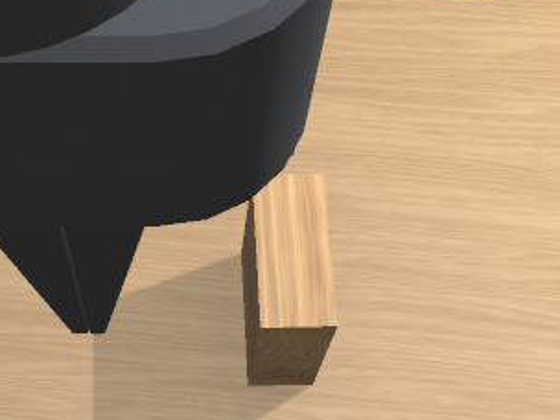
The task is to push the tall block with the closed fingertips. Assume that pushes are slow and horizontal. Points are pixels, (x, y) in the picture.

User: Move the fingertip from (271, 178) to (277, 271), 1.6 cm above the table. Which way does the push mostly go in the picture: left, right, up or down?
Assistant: down

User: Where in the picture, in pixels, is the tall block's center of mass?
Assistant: (284, 285)

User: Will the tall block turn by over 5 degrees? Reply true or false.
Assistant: false
